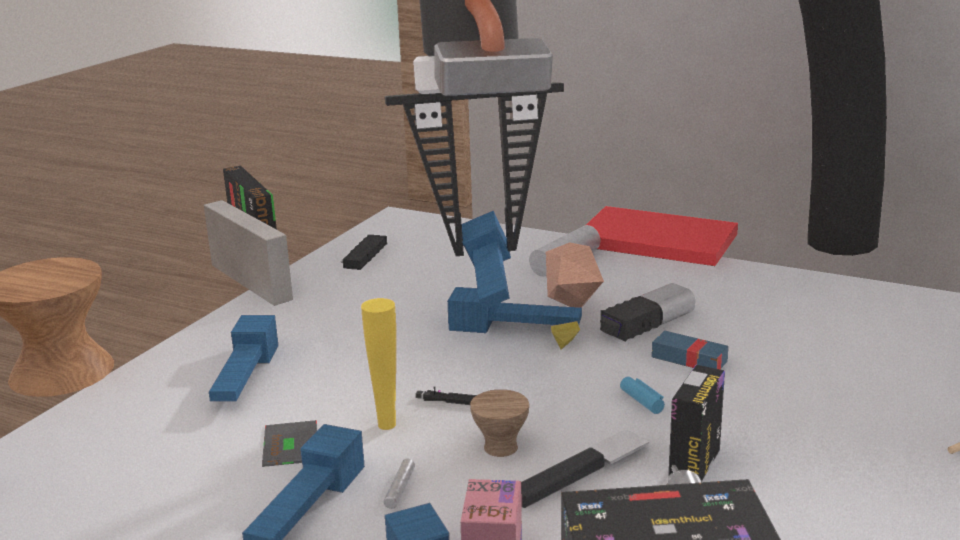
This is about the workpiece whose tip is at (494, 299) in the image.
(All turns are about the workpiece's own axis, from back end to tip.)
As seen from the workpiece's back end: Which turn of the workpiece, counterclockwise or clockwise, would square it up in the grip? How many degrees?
counterclockwise, 22 deg
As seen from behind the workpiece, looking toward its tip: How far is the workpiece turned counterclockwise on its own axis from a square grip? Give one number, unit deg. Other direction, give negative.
-22
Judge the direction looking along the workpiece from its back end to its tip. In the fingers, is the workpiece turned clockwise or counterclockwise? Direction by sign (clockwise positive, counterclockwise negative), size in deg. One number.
22
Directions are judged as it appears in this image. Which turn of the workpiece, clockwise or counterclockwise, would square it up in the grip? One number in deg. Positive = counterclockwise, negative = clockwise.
-22
